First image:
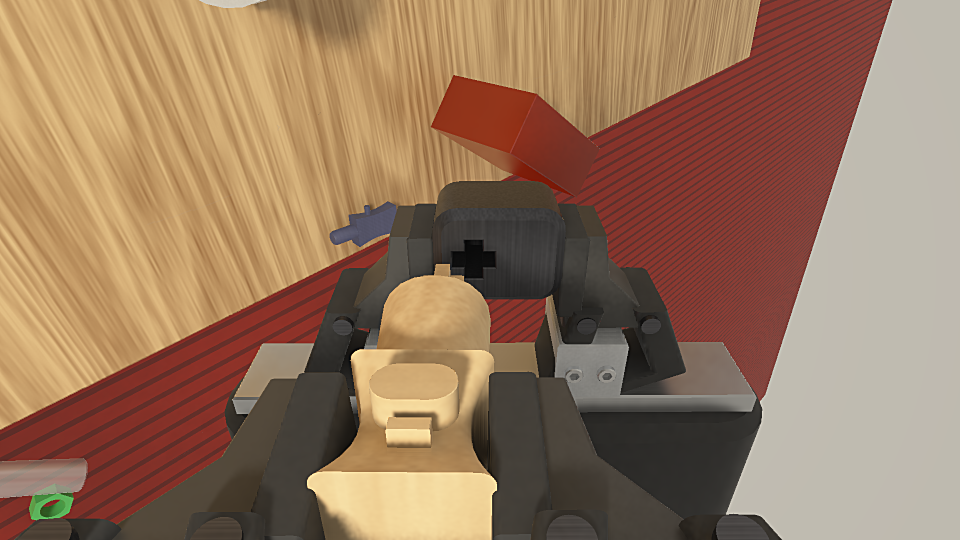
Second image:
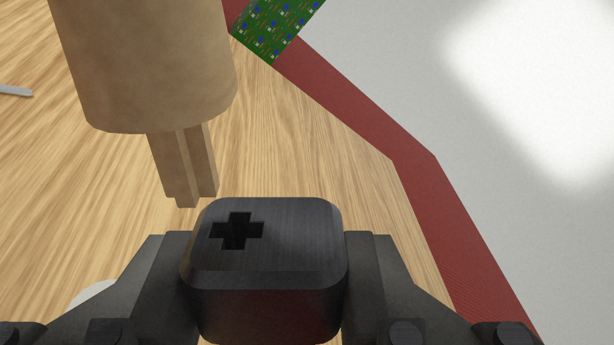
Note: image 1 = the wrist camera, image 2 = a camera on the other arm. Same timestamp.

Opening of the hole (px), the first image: (473,260)
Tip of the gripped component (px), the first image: (443,281)
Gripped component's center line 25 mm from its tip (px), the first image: (433,360)
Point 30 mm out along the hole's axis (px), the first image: (473,345)
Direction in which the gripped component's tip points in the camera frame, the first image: [0.01, -0.48, 0.88]
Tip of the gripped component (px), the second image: (193,192)
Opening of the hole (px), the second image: (236,229)
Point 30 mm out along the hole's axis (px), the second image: (208,61)
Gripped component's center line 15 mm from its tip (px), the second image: (171,107)
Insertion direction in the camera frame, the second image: [0.00, 0.82, 0.58]
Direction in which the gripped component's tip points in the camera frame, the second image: [0.02, 0.82, 0.57]
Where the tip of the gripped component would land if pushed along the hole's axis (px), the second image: (203,230)
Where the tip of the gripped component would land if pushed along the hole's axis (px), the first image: (445,261)
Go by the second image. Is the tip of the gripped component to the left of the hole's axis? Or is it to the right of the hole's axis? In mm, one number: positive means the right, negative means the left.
-5.6
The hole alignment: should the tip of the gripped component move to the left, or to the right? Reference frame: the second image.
Right
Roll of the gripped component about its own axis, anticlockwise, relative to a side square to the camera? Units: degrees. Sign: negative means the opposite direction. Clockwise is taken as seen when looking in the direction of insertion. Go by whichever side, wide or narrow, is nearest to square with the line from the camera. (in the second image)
-23.3
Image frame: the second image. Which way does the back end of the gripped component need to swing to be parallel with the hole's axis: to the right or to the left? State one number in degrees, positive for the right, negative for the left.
0.8
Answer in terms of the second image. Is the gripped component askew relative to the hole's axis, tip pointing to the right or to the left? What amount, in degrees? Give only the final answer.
0.8° right
